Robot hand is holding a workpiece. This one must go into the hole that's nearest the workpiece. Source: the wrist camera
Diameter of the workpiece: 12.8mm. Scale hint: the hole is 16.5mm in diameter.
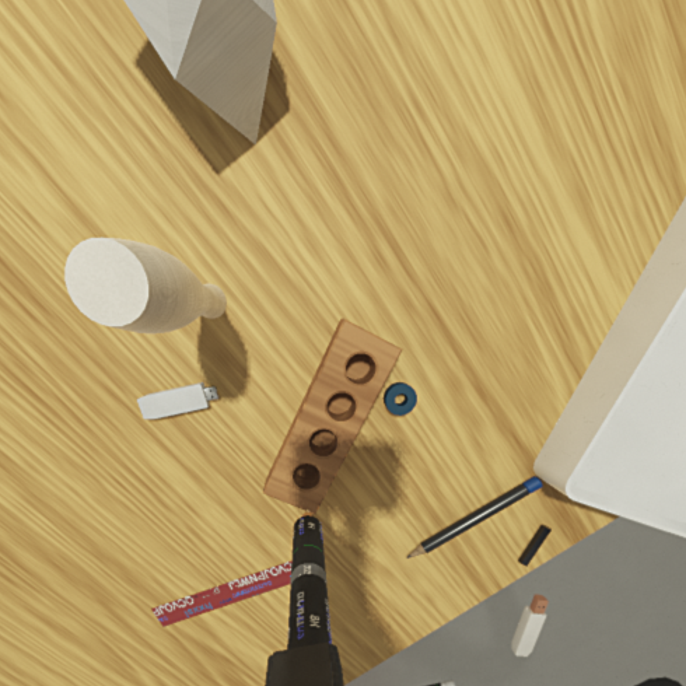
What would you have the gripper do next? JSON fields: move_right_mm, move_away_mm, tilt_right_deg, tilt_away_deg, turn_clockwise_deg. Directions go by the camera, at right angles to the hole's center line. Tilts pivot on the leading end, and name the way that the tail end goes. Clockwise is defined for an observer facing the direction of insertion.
{"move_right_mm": 0.0, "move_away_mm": 0.0, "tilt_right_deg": 0, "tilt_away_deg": 0, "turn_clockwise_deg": 0}

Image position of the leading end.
(307, 511)

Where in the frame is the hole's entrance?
(306, 477)

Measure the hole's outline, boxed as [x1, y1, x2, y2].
[292, 464, 320, 490]

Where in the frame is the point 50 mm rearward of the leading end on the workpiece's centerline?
(308, 573)

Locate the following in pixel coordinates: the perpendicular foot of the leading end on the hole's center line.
(307, 510)
